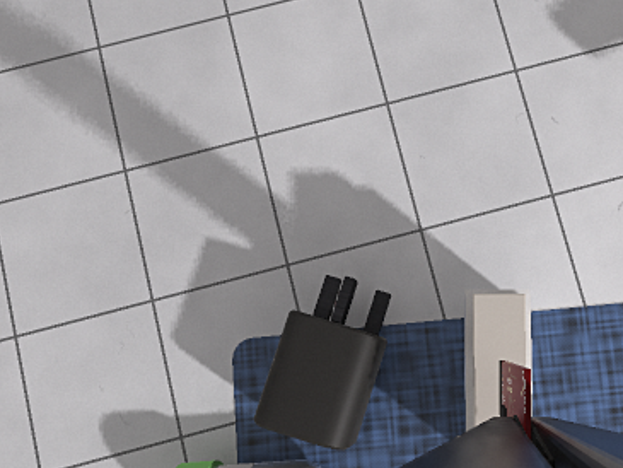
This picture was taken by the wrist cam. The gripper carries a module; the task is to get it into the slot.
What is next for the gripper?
Tilt the module's back end 2 deg toward the top of the picture, pivoting on its tip. Then push it straight in.

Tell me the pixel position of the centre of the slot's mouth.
[502, 398]

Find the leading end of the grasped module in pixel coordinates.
[504, 399]

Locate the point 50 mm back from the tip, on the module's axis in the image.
[520, 418]

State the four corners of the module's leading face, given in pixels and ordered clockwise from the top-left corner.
[501, 361], [506, 361], [506, 438], [501, 438]

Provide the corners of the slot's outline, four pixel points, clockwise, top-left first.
[498, 360], [505, 360], [506, 437], [499, 437]

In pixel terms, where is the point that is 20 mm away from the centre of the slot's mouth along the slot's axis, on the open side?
[507, 402]

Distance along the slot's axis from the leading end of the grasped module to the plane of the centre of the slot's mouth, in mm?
Unclear from nearly end-on: about 0 to 9 mm. A side view would settle it.

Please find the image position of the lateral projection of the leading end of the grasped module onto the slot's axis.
[504, 399]

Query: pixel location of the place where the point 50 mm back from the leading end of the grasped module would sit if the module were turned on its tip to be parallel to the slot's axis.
[520, 410]

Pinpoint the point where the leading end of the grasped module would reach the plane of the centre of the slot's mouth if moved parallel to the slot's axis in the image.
[502, 398]
